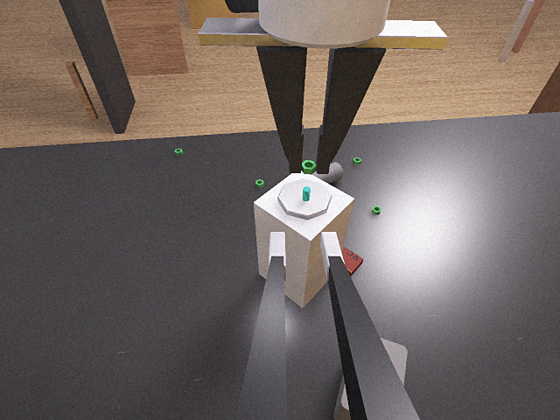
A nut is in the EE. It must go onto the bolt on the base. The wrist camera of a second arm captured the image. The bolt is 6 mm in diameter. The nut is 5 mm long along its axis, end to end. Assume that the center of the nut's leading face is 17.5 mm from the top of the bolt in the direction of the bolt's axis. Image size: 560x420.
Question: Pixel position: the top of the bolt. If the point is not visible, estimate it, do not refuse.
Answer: (306, 188)

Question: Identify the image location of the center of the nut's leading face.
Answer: (308, 170)

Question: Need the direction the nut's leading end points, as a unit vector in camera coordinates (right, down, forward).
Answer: [0.00, 0.68, 0.73]

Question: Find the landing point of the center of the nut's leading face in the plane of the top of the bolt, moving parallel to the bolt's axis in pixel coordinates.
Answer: (306, 188)

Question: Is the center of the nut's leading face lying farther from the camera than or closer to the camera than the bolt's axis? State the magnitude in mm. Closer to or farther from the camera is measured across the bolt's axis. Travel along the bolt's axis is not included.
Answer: 0.8 mm farther

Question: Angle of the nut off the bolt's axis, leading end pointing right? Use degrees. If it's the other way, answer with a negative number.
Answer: 0

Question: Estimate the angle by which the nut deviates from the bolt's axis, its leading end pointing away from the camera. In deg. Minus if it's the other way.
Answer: 0
